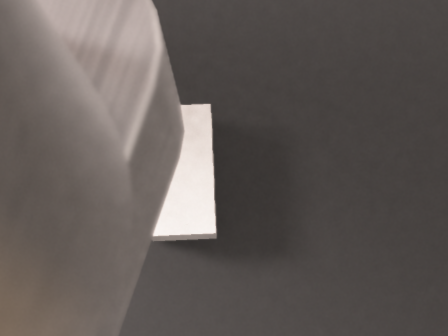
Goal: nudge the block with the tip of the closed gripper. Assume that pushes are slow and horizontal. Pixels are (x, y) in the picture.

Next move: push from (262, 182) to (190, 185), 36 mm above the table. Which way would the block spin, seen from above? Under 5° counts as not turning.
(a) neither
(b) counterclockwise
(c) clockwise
c
